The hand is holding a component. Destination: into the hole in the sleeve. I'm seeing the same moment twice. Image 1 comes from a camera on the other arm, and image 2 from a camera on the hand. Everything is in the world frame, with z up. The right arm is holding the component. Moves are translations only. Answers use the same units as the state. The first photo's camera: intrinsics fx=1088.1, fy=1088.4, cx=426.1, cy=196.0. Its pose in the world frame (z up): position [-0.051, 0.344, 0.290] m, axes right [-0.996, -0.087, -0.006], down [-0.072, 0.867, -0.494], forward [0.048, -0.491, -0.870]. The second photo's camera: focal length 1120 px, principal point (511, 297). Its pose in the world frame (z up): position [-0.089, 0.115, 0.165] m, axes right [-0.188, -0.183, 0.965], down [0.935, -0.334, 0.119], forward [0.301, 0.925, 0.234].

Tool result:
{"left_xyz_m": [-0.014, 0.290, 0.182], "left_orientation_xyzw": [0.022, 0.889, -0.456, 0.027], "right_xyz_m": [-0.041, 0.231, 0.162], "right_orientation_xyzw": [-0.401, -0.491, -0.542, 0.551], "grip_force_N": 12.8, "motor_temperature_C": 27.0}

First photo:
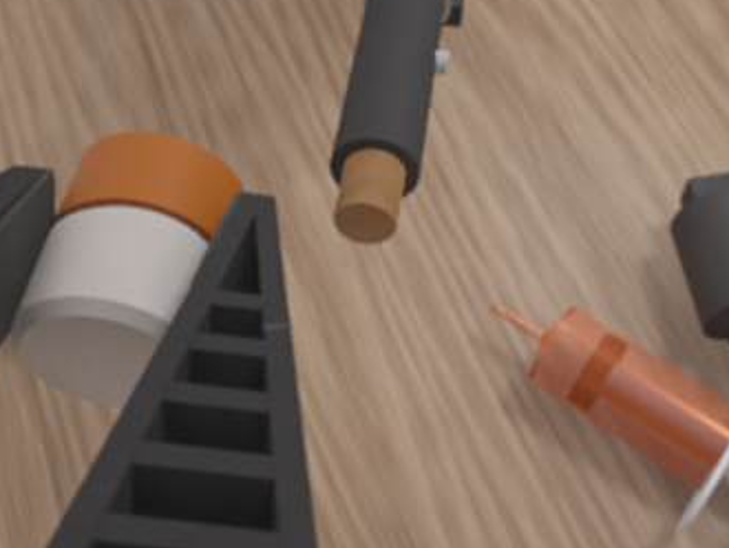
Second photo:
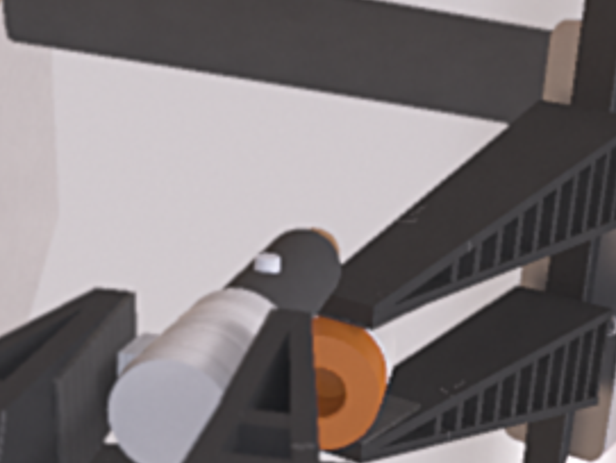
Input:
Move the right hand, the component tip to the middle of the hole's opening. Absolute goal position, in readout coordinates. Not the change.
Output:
[-0.017, 0.231, 0.166]
